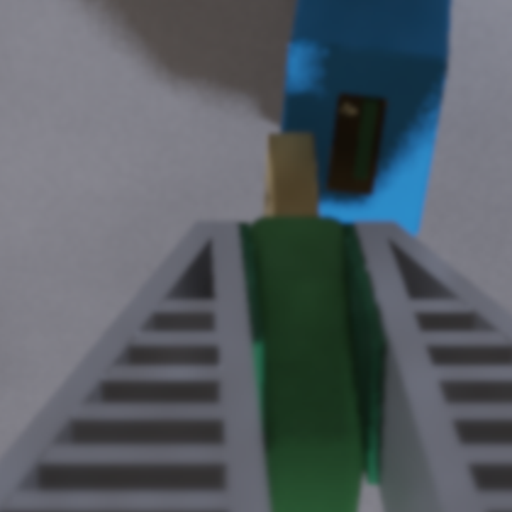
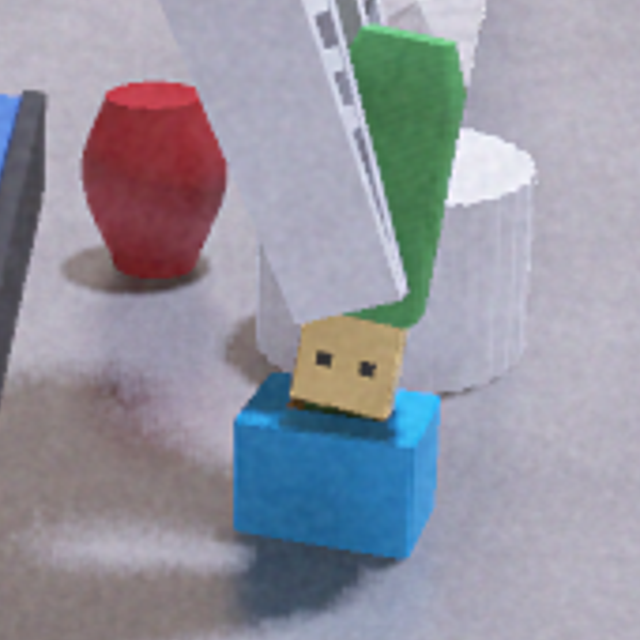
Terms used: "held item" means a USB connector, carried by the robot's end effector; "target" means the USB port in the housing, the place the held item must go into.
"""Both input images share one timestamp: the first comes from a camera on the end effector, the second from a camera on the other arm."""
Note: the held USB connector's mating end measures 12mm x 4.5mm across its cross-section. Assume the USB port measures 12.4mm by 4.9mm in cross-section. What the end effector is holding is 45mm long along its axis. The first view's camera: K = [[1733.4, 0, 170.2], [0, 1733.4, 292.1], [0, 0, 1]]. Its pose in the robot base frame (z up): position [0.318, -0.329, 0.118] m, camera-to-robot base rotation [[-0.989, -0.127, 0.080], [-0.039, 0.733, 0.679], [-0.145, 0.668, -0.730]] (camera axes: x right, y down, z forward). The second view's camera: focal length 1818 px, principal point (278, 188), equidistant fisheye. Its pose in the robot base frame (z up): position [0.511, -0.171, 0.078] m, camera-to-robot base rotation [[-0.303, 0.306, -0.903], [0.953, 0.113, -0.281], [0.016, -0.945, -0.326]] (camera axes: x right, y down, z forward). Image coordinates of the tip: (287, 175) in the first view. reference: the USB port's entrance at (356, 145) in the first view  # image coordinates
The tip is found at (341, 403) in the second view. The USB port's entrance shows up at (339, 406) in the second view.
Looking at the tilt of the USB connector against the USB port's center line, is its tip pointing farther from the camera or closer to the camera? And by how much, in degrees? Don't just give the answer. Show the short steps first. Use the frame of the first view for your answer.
If it were straight, the USB connector would be seen about 39° from end-on
It's seen about 45° from end-on
Its back end leans 45 - 39 = 6° farther from the camera, so its tip points closer to the camera
Final answer: closer, 6°
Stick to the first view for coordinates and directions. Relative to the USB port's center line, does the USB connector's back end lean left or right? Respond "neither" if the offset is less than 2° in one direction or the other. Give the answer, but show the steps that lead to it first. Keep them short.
Tip at (287, 175)
30 mm back along its center line: (302, 418)
If it were straight, that would be at (254, 390)
The difference has a component of 51.4 px right
At about 11.51 px/mm, that's 51.4 / 11.51 = 4.5 mm
Its back end leans asin(4.5 / 30) = 9° that way, so its tip points left
Final answer: right
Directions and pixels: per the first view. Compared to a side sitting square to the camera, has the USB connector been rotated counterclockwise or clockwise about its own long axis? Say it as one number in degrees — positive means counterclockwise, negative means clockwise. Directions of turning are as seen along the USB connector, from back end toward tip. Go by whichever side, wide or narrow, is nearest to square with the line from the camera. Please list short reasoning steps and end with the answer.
Across its tip, its midline runs from (264, 175) to (310, 175)
Square to the camera, that would run from (264, 176) to (310, 173)
So it's rolled about 5° clockwise
Final answer: -5
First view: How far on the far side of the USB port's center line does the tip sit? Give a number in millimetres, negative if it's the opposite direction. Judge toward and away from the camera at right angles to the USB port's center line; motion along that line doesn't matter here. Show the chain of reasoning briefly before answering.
The first view: tip at (287, 175), USB port at (356, 145)
The second view: tip at (341, 403), USB port at (339, 406)
Let g be the gap along the axis, d the offset away from the first view's camera, and s the offset to the right in the first view
s ≈ -6.3 mm
In the first view it looks 3.6 mm out along the axis: 0.61 g + 0.79 d + 0.02 s = 3.6
In the second view it looks 0.3 mm out along the axis: 0.9 g - 0.12 d + 0.42 s = 0.3
Solving: g = 3.5 mm, d = 2.0 mm
Final answer: +2.0
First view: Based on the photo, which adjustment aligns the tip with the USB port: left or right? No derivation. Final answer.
right
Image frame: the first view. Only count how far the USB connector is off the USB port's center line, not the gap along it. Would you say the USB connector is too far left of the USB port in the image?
Yes
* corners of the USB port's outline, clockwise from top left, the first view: (338, 91), (388, 97), (373, 196), (325, 190)
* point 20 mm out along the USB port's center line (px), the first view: (341, 278)
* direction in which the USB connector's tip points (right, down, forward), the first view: [0.00, -0.76, 0.66]
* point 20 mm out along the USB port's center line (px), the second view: (344, 256)
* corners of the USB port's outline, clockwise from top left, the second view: (297, 391), (392, 405), (382, 422), (285, 407)
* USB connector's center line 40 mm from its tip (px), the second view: (401, 77)
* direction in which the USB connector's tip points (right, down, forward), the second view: [-0.16, 0.96, 0.22]
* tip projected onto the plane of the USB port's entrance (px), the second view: (340, 430)
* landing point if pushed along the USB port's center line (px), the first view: (291, 153)
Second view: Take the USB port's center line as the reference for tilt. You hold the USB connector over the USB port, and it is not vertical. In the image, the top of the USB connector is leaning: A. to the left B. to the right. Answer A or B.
B
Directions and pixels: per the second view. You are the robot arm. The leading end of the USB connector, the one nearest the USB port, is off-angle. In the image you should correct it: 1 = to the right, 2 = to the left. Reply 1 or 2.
1
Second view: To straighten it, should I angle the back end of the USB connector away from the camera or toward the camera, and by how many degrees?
Toward the camera, 7 degrees
